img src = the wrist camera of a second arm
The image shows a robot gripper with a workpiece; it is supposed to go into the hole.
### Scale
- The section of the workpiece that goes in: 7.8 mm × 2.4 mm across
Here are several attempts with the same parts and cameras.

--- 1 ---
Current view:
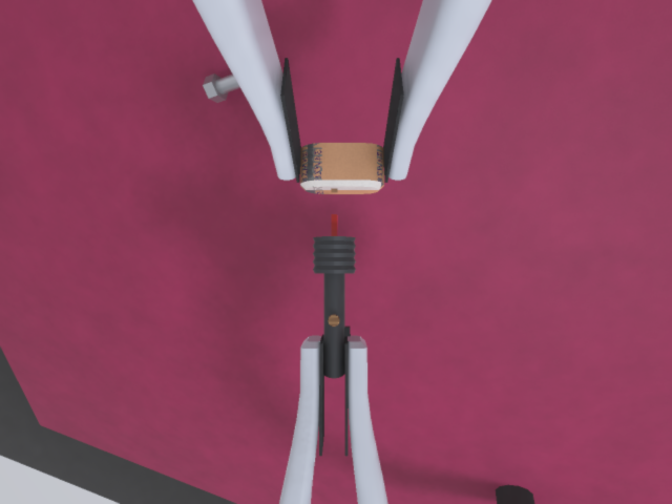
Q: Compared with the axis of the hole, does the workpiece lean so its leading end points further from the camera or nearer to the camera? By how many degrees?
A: 0°
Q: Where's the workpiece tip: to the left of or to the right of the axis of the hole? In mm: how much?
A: 0.0 mm
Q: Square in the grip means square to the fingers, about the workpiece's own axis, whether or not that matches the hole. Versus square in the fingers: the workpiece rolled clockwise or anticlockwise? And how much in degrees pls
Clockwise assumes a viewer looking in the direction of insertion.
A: 0°
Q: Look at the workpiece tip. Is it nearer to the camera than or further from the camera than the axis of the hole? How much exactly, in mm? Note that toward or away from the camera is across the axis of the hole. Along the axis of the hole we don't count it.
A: 0.0 mm
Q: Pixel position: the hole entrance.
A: (334, 190)

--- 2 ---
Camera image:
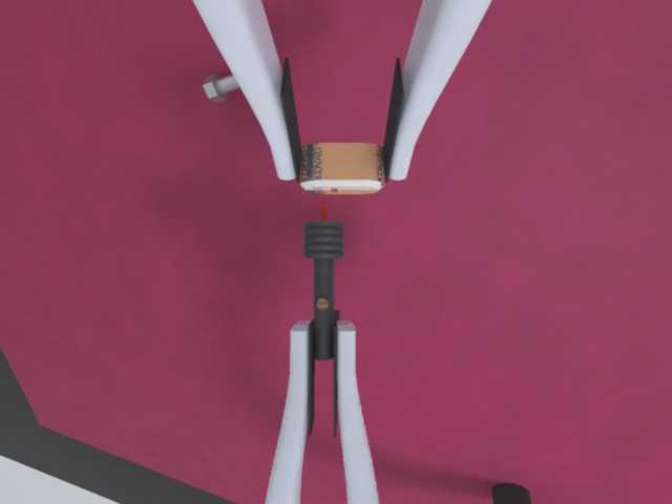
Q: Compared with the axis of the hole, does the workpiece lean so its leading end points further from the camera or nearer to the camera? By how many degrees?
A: 0°
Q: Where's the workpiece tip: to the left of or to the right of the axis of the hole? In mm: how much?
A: Left, 4.1 mm
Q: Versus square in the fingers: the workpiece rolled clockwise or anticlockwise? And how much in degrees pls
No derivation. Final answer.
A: 0°
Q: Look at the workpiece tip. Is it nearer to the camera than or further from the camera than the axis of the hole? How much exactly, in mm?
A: Further, 2.2 mm
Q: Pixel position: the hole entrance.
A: (334, 190)

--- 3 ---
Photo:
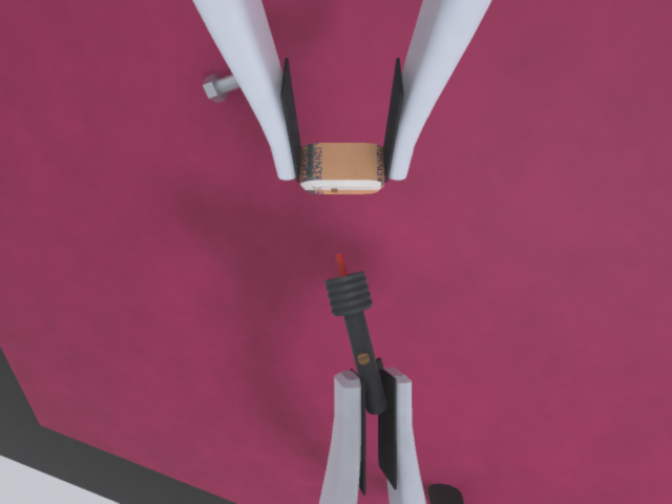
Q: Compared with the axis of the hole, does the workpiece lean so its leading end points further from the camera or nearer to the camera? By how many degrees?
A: Nearer, 1°
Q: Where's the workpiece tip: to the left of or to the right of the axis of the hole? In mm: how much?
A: Right, 1.8 mm
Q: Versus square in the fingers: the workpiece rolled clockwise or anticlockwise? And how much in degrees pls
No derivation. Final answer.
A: Anticlockwise, 19°
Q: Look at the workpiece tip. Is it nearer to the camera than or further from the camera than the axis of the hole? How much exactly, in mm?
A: 0.0 mm
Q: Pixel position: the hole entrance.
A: (334, 190)

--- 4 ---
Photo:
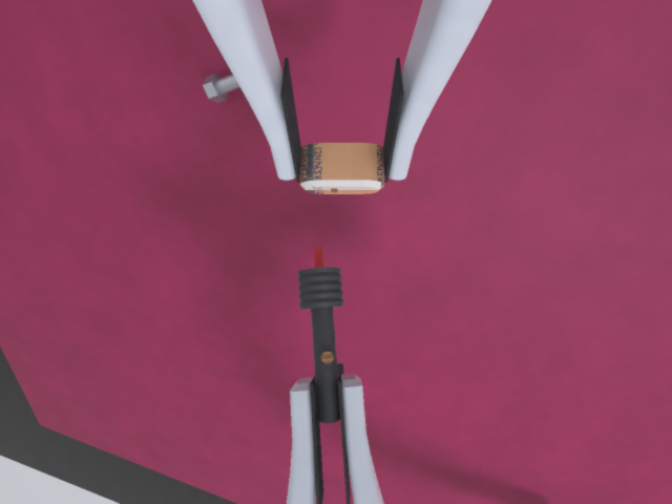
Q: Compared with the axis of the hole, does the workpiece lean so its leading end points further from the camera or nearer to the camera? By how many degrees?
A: Further, 8°
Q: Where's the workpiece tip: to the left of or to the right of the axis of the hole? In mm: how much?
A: Left, 6.4 mm
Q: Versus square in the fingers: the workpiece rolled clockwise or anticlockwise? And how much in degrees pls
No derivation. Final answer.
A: Clockwise, 10°
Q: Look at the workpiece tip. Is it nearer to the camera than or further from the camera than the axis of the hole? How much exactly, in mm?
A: Nearer, 2.4 mm
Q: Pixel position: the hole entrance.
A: (334, 190)

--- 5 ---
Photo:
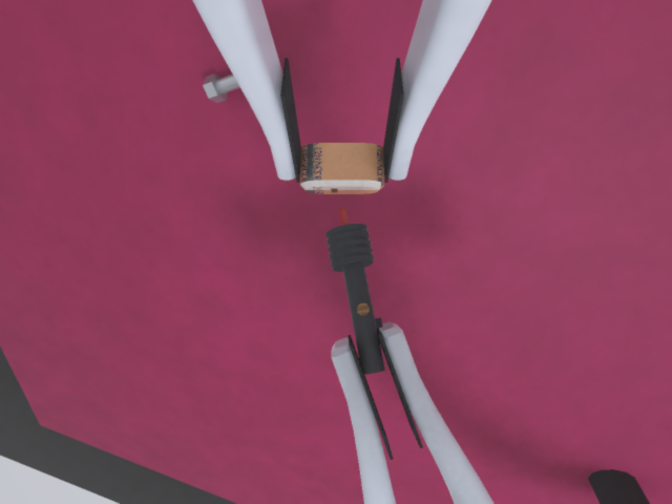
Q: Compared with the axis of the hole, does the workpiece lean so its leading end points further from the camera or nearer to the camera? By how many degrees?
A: Further, 13°
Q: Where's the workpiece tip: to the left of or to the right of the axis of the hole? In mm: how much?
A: Right, 3.2 mm
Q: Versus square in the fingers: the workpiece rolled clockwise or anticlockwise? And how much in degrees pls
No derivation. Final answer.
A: Clockwise, 4°
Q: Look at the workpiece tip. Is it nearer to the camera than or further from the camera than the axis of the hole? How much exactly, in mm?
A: Further, 0.1 mm
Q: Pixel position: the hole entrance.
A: (334, 190)

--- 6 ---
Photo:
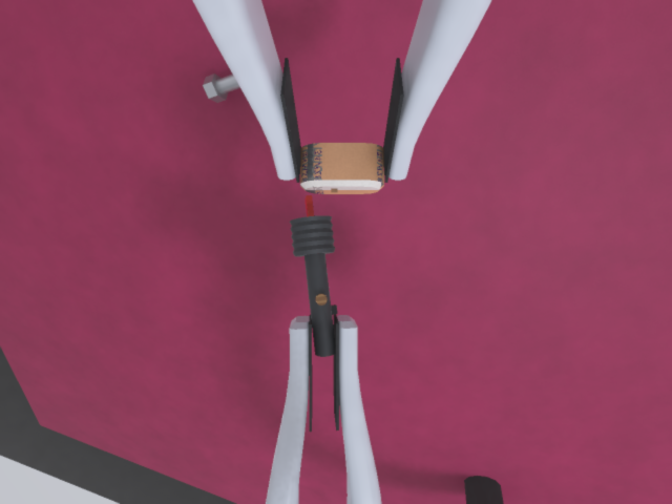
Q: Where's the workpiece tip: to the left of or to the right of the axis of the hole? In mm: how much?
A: Left, 10.3 mm
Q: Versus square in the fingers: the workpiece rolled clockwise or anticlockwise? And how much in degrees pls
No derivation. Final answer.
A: Clockwise, 5°
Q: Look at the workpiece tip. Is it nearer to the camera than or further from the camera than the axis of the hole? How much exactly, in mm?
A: Further, 0.8 mm
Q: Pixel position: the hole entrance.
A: (334, 190)

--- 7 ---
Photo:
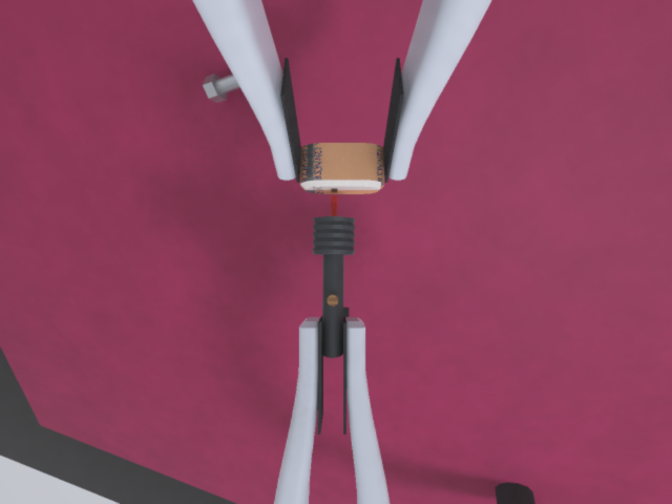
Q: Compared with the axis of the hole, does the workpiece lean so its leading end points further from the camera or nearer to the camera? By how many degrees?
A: 0°
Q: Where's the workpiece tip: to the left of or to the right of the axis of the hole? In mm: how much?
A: 0.0 mm
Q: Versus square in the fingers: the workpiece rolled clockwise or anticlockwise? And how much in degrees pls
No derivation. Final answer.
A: 0°
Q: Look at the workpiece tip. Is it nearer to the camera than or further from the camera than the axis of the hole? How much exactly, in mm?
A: 0.0 mm
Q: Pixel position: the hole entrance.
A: (334, 190)

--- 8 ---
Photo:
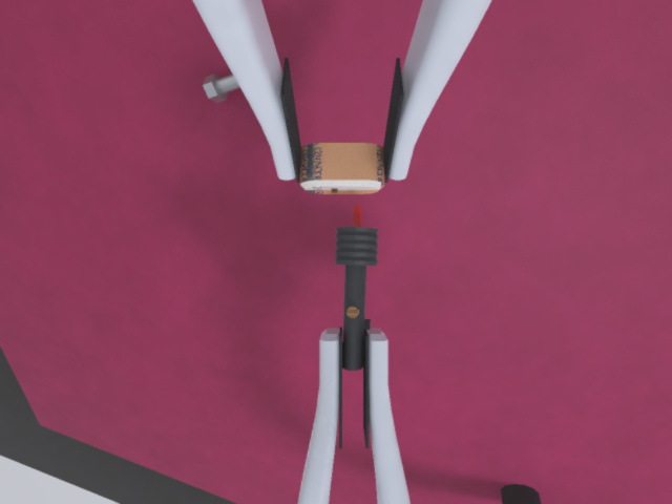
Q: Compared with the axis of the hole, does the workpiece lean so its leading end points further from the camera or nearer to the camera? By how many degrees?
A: 0°
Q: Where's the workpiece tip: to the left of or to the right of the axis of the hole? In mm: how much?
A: Right, 9.2 mm
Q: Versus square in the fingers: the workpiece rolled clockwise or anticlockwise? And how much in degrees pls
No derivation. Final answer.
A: Anticlockwise, 8°
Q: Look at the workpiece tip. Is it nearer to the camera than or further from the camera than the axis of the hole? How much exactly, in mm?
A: Nearer, 1.7 mm
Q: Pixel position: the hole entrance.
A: (334, 190)
